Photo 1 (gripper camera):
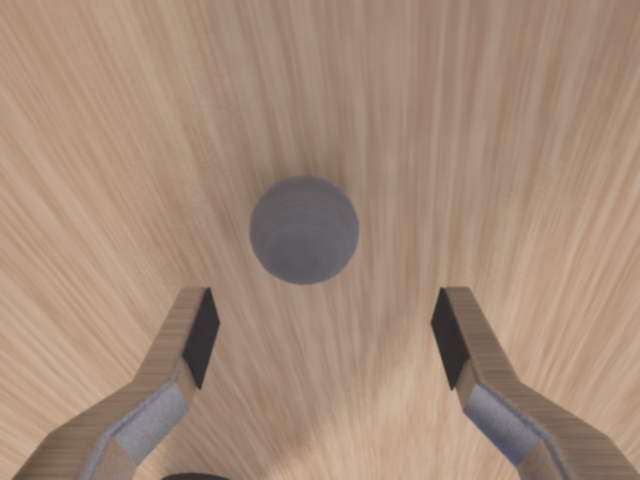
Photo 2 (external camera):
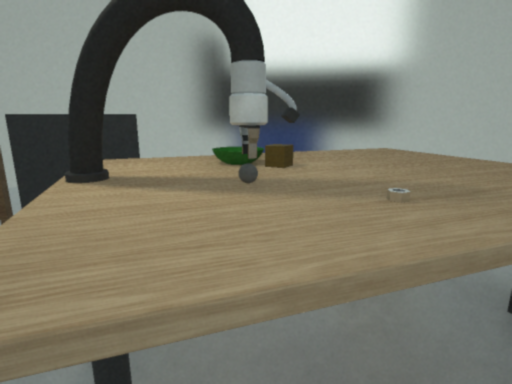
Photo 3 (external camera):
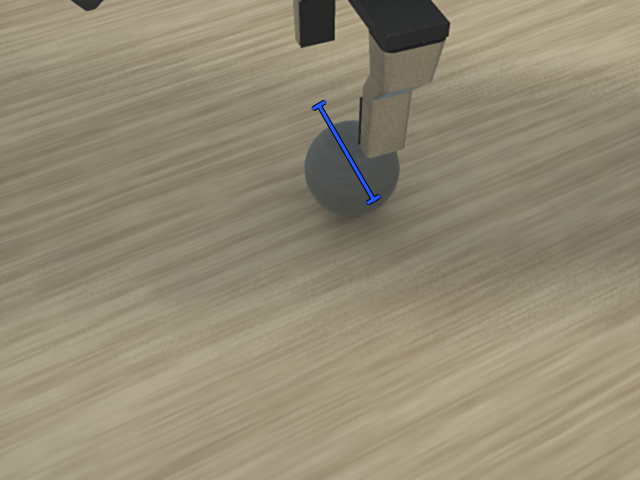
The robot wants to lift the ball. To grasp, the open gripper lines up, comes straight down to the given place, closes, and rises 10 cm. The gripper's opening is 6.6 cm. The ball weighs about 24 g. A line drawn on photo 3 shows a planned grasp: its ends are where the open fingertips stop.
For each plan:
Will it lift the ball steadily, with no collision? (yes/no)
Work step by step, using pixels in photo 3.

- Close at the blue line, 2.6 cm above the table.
Open fingertips: (318, 105) and (373, 199)
Way in: clear.
The fingers overlap it by 1.6 cm from their tips.
Width at the pads: 4.0 cm
Once gripped, the pads press on it about 10° from head-on.
Weight: about 24 g
Center of mass: (351, 168), 0.1 cm horizontally from the middle of where it's gripped
The pads can hold that.
Answer: yes
